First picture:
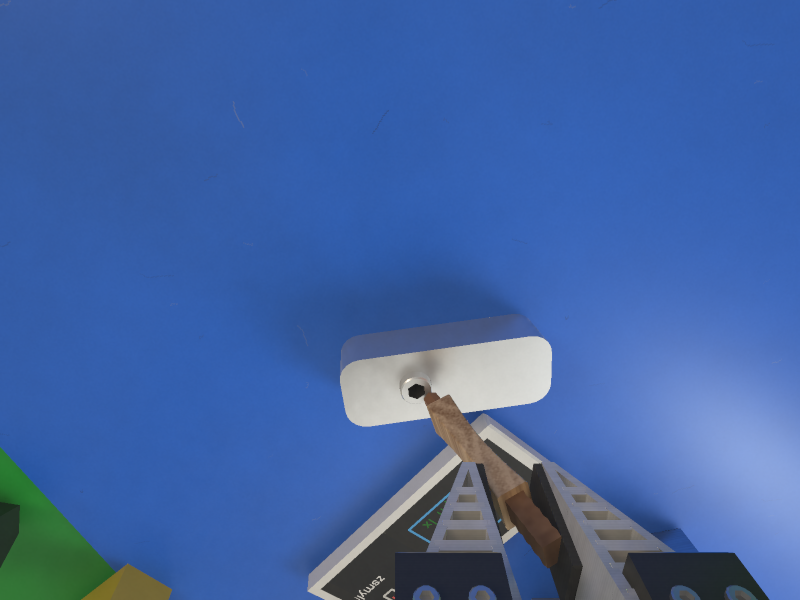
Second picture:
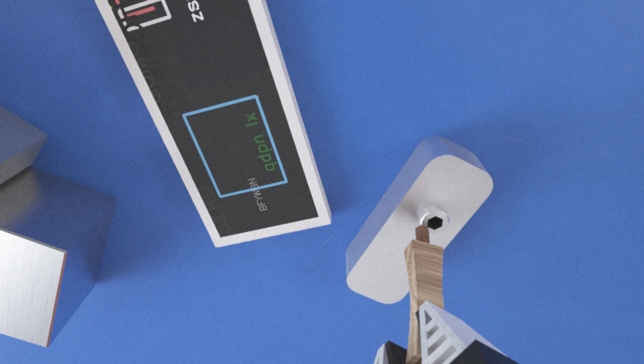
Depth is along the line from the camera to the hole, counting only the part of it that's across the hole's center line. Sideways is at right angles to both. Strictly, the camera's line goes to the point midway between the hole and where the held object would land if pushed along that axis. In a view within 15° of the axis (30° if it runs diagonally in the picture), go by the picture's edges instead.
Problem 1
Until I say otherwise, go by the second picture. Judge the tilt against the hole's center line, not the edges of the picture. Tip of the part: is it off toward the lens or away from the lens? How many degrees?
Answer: Toward the lens, 11°

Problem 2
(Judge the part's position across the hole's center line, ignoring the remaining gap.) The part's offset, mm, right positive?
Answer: -4.9 mm

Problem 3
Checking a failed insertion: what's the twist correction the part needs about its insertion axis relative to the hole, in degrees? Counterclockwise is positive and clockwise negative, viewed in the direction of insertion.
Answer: -12°

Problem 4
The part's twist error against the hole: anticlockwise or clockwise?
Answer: The twist error is anticlockwise.

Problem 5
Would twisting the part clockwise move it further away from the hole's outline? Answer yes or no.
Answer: No

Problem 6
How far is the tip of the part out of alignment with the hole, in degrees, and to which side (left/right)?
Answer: 11 degrees, right
